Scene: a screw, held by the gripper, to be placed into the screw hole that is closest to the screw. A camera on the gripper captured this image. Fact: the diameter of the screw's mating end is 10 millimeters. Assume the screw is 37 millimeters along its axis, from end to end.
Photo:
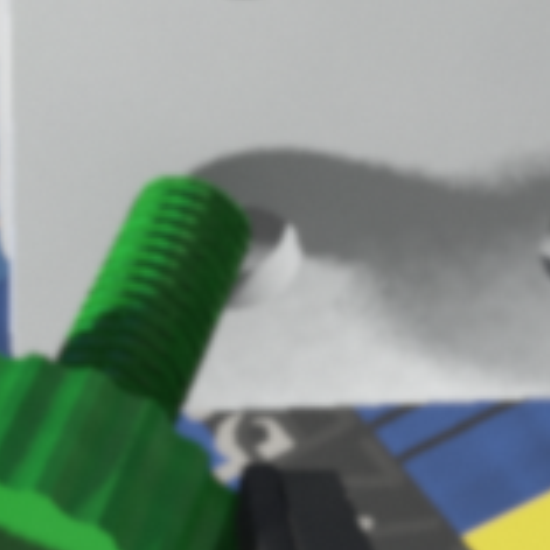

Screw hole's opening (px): [235, 258]
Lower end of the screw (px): [194, 219]
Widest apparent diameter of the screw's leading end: 124 px
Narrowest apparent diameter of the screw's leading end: 81 px
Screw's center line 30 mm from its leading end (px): [56, 519]
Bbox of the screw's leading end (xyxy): [137, 172, 253, 264]
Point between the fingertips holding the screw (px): [49, 515]
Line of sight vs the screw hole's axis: 40°
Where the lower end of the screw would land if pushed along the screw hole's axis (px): [185, 188]
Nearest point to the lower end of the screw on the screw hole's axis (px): [244, 290]

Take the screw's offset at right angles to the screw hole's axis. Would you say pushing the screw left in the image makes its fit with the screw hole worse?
Yes

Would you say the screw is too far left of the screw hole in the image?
Yes

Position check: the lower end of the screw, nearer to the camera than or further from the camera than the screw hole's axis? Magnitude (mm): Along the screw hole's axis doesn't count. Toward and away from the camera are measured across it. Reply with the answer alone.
Nearer, 8.3 mm

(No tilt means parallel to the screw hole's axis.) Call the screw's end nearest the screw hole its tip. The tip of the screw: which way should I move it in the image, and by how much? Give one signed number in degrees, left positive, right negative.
28°
